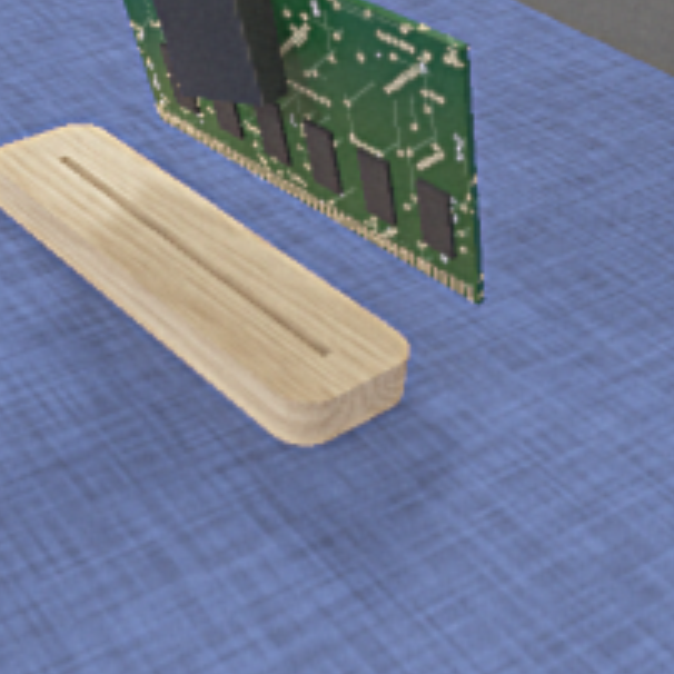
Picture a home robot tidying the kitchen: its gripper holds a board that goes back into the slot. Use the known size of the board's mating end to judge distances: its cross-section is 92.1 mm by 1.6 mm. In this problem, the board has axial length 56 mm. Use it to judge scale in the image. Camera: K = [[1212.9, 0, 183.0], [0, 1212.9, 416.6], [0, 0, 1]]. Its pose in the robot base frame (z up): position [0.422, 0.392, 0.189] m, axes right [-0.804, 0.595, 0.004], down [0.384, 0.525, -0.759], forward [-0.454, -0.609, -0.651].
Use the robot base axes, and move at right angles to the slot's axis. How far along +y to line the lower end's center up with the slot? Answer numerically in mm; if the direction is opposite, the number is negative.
-17

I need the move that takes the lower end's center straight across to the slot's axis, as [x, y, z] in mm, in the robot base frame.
[18.9, -16.6, 0.0]

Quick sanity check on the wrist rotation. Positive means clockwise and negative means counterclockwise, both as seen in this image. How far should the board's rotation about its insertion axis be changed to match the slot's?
3°

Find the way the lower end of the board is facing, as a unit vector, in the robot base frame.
[-0.31, -0.02, -0.95]

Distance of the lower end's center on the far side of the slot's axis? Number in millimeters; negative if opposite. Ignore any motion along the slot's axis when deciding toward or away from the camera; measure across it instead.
-1

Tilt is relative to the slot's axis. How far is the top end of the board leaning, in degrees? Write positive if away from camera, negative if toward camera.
-13°
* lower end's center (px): [305, 200]
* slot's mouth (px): [180, 244]
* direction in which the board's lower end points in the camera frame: [0.23, 0.59, 0.77]
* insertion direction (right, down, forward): [0.00, 0.76, 0.65]
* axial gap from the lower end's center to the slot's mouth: 12 mm
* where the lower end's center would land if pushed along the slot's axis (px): [301, 250]
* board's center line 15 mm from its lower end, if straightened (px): [310, 132]
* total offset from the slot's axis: 25 mm
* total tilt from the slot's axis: 18°
